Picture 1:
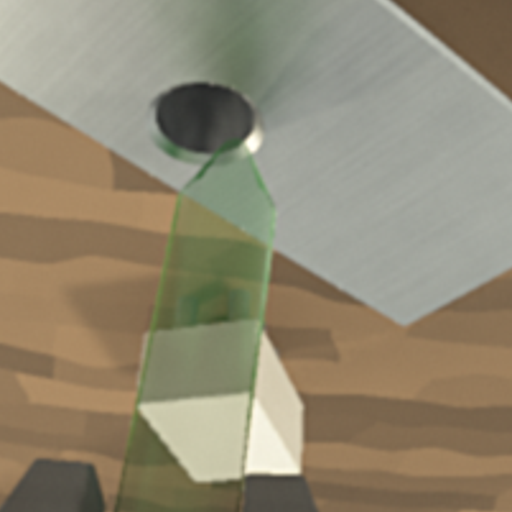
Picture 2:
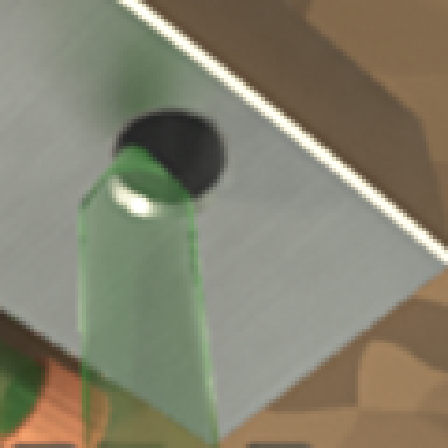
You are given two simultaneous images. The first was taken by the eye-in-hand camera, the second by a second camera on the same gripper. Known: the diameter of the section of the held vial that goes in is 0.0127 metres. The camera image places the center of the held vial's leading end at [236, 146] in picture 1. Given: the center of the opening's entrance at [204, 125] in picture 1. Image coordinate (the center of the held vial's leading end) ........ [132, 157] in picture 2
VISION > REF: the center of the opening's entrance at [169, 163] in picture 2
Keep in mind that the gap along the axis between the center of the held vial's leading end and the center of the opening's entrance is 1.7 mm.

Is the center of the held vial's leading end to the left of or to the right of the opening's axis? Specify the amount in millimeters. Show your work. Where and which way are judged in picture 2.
Tip at [132, 157], opening at [169, 163]
Gap along the axis ≈ 1.7 mm
Pushed straight in, it lands at [132, 149]
Its miss has a component of 36.9 px to the left
Scale that way ≈ 8.46 px/mm
Offset = 36.9 / 8.46 = 4.4 mm
So: Left, 4.4 mm
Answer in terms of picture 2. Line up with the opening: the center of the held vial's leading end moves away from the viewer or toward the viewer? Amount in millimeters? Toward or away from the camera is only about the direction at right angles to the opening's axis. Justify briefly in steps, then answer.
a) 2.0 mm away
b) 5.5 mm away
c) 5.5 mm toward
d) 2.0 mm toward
Picture 2: tip at [132, 157], opening at [169, 163]
Picture 1: tip at [236, 146], opening at [204, 125]
Let g be the gap along the axis, d the offset away from picture 2's camera, and s the offset to the right in picture 2
s ≈ -4.4 mm
In picture 2 it looks -0.8 mm out along the axis: 0.56 g + 0.83 d + 0.02 s = -0.8
In picture 1 it looks 2.3 mm out along the axis: 0.71 g - 0.7 d + 0.07 s = 2.3
Solving: g = 1.7 mm, d = -2.0 mm
So: a
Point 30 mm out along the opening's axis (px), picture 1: [183, 310]
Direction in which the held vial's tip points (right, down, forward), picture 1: [0.12, -0.68, 0.72]
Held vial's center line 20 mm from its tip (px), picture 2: [139, 265]
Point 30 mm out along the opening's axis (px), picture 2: [170, 326]
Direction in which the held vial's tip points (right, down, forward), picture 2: [-0.05, -0.73, 0.69]
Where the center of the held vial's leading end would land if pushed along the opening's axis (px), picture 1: [236, 137]
